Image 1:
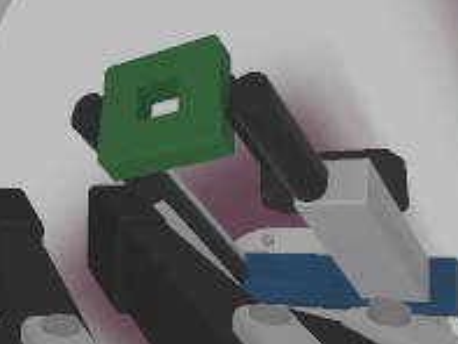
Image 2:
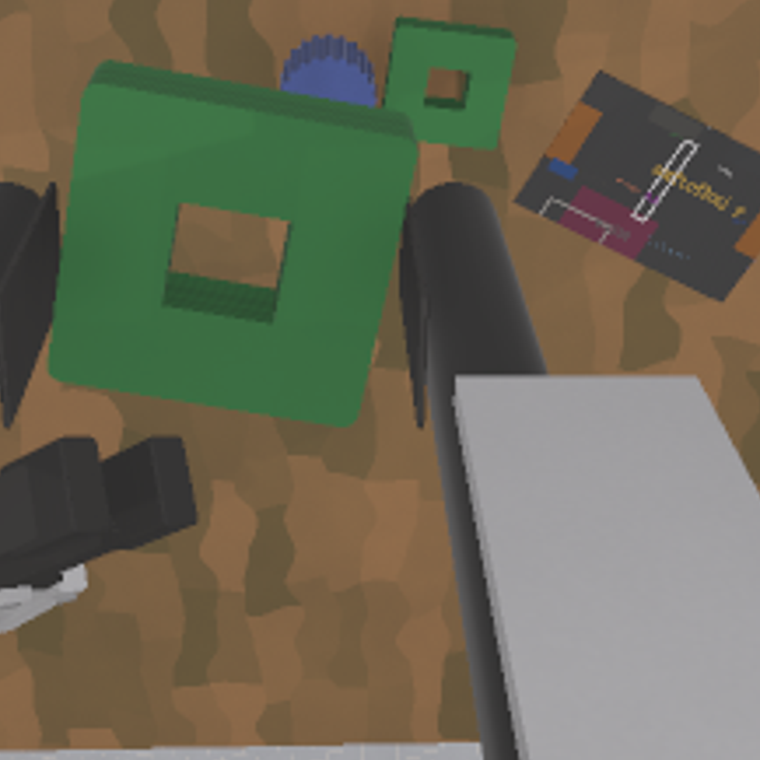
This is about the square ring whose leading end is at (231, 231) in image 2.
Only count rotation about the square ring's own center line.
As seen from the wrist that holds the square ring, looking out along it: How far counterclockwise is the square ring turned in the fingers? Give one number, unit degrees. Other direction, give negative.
-10.6

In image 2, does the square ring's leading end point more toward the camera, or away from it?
Away
